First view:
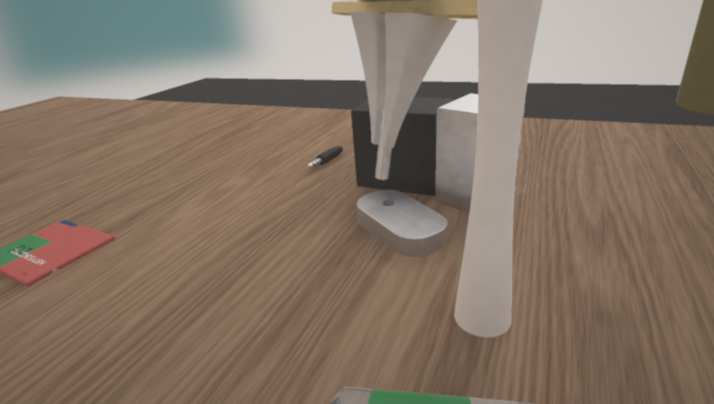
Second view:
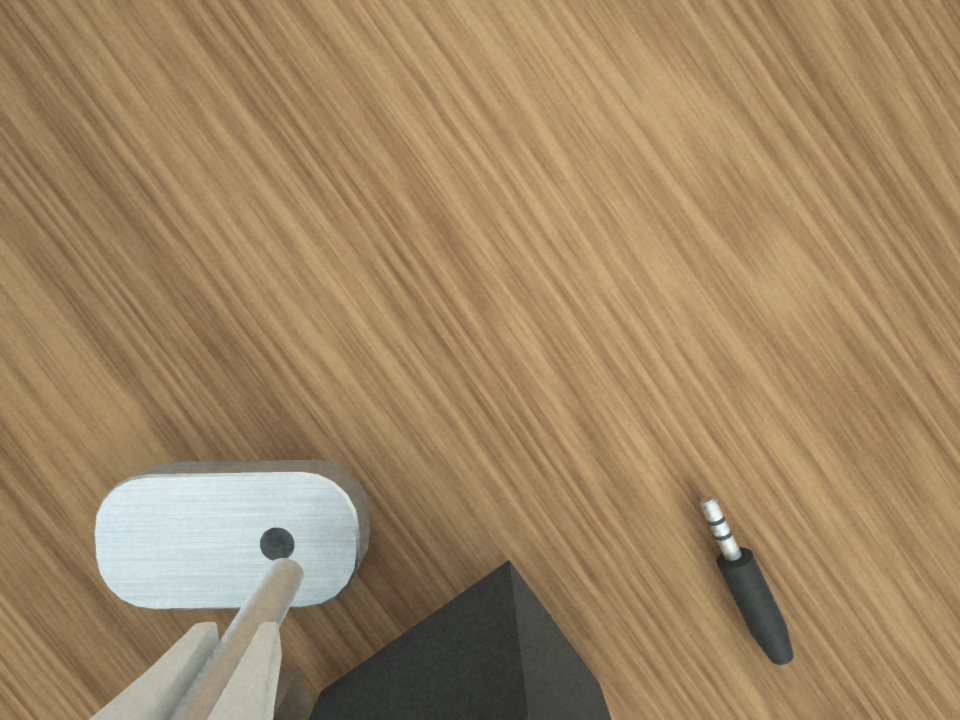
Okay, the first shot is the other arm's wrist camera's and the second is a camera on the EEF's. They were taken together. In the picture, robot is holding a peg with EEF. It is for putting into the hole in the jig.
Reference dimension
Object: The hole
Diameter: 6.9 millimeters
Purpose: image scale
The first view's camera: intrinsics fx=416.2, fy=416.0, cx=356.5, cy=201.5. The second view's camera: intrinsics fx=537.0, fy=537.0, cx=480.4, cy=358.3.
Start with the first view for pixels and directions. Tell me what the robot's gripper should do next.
Swing the peg's rear end 9 deg left and 5 deg toward the camera, pivoting on its leading end. Shift the peg 2.9 mm right and 5.3 mm toward the camera. Then slide it straight in.
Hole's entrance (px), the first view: (388, 203)
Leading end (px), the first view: (381, 177)
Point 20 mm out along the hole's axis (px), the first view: (386, 167)
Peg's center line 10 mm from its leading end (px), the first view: (383, 158)
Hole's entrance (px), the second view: (277, 544)
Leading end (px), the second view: (285, 574)
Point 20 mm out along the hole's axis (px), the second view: (230, 594)
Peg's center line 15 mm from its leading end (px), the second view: (248, 637)
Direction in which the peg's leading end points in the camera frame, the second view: [0.01, -0.24, 0.97]
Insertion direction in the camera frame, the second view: [0.00, -0.06, 1.00]
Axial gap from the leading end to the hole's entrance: 12.2 mm
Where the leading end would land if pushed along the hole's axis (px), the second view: (307, 546)
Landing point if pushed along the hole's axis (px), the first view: (382, 198)
